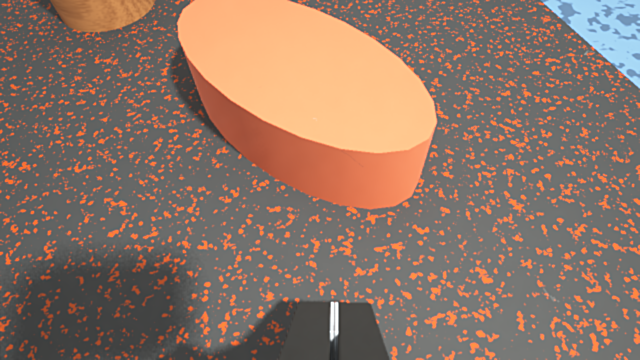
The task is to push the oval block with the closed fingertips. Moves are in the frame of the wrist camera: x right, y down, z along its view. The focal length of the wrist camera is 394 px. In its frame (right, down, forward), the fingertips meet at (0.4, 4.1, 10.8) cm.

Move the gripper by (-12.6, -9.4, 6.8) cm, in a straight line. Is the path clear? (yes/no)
yes

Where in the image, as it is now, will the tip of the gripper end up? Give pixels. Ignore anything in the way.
(47, 62)

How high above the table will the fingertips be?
1.2 cm
